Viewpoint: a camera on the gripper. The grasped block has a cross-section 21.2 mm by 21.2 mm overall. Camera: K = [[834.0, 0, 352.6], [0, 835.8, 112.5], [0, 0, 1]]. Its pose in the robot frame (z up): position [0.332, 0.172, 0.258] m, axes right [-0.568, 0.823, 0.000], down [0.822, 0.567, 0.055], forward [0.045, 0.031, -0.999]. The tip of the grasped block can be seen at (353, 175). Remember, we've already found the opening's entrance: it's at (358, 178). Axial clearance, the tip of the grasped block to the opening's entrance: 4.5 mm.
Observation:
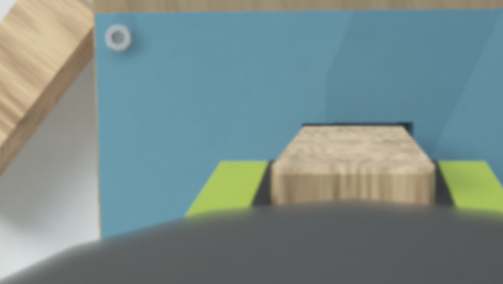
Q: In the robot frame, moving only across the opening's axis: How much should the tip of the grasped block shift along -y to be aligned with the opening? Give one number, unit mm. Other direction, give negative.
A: -2
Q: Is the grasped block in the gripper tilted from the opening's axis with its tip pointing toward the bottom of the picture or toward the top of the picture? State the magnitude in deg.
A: 0 deg
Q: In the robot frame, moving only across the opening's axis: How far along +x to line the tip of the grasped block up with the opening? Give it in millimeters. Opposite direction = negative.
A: 0
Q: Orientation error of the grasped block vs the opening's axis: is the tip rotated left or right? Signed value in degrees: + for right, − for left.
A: 0
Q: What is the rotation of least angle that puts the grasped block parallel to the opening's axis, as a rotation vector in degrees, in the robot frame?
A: [0, 0, 0]
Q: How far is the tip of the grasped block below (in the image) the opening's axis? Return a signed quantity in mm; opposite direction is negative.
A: -1
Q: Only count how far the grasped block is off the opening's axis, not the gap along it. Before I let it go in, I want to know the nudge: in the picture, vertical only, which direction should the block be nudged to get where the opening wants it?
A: Down
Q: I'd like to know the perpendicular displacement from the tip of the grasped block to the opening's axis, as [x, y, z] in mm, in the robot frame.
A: [0.4, 1.7, 0.0]
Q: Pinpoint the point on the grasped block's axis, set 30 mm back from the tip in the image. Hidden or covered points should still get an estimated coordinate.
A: (353, 196)
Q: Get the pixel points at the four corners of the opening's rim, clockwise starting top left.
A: (302, 123), (413, 122), (414, 232), (303, 233)
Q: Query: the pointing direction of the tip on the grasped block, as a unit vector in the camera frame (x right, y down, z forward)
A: [0.00, -0.05, 1.00]
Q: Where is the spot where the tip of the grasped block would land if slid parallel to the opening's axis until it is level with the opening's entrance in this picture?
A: (353, 172)
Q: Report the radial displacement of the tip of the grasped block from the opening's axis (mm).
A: 2 mm
